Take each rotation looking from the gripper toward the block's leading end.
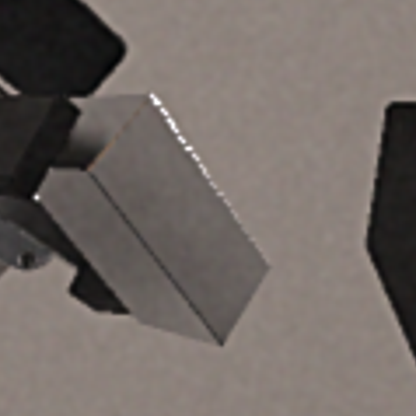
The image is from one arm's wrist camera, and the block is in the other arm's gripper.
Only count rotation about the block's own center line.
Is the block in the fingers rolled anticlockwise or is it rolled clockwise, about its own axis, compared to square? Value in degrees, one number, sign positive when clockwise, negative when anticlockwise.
-13
